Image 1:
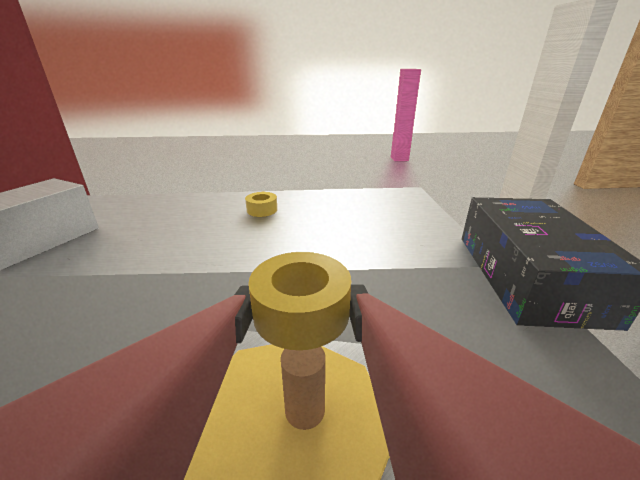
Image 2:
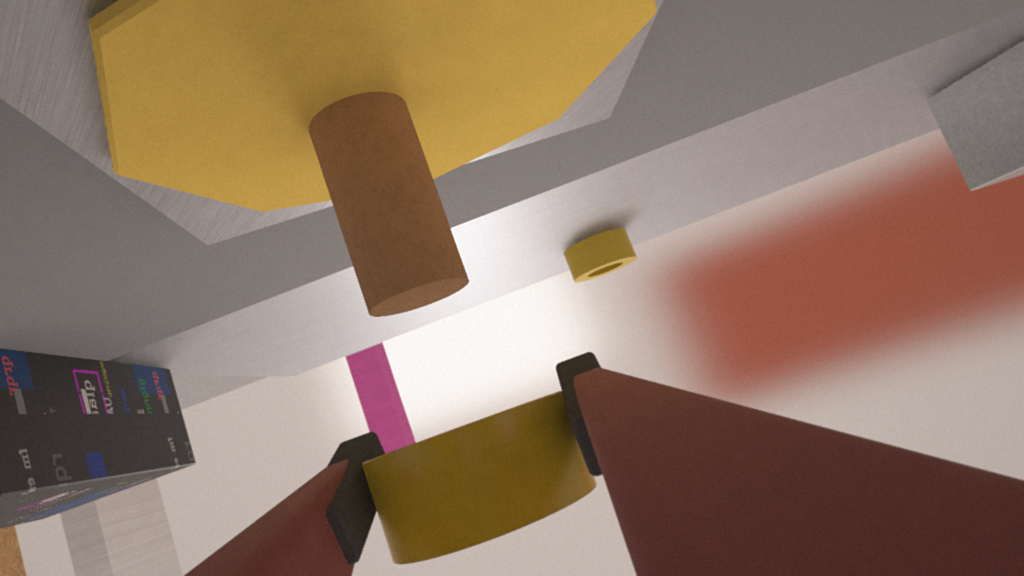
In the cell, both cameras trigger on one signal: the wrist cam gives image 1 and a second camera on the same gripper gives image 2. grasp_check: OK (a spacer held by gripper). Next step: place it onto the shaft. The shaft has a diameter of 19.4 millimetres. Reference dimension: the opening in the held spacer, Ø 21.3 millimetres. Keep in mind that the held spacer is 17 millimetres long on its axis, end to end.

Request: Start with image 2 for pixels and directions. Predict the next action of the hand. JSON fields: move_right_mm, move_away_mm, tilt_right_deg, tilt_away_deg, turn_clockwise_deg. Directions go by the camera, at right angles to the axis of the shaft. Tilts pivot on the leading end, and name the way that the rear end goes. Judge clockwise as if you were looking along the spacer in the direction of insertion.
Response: {"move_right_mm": 0.0, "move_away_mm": 0.0, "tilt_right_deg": 0, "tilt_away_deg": 0, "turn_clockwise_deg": 0}
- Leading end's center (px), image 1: (301, 313)
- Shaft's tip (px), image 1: (303, 357)
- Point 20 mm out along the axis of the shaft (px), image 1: (301, 322)
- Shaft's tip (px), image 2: (419, 297)
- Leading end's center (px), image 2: (463, 426)
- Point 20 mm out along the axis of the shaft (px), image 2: (455, 400)
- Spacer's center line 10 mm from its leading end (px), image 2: (482, 479)
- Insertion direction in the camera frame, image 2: [-0.34, -0.93, 0.15]
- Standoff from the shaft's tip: 24.8 mm
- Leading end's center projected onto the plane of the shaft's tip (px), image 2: (419, 297)
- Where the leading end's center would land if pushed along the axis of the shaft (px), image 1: (303, 357)
